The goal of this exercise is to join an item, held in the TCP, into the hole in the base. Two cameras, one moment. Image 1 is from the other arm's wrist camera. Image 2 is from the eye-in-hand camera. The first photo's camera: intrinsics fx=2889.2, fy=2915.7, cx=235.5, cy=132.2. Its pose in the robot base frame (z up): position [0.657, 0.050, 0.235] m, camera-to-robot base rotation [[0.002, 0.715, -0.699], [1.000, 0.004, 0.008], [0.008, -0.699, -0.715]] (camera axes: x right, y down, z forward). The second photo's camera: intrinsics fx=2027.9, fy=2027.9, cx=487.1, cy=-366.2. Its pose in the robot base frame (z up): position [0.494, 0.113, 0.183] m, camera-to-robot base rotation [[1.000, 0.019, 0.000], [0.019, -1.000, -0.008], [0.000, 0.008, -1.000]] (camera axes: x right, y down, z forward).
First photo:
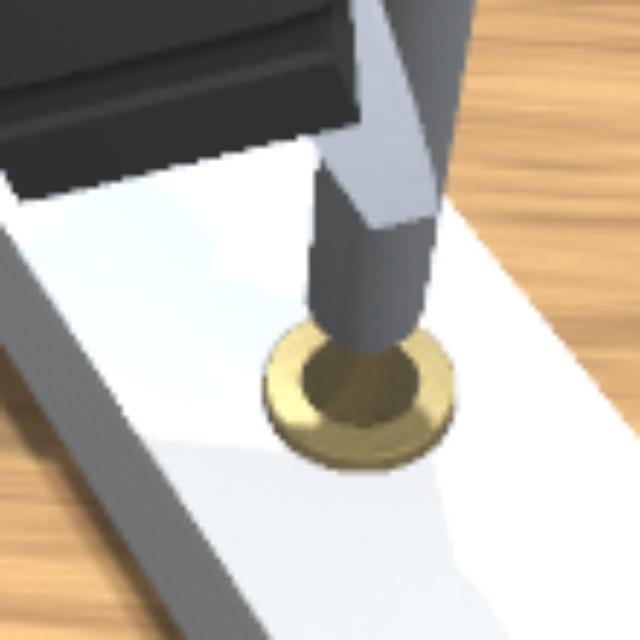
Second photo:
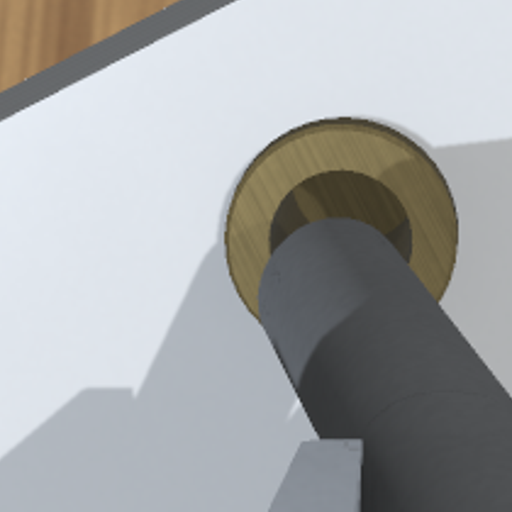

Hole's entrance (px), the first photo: (360, 379)
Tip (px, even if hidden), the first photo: (365, 302)
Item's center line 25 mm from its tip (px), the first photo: (380, 176)
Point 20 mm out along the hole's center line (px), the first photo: (369, 235)
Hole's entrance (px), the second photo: (340, 241)
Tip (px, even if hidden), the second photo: (328, 287)
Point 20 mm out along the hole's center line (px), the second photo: (319, 330)
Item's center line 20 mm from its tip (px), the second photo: (391, 386)
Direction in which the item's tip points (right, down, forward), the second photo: [-0.28, -0.01, 0.96]
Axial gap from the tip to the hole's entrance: 10.9 mm
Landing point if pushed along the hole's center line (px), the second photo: (339, 241)
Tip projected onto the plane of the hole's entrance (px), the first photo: (360, 379)
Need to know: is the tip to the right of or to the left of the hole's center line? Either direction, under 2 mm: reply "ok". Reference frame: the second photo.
ok
